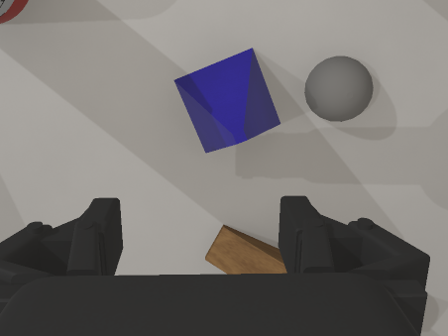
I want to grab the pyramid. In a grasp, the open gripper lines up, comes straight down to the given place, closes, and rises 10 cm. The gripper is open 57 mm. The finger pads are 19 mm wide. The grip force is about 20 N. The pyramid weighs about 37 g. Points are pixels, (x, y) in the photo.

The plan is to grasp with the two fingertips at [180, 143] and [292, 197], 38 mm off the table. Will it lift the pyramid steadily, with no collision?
No
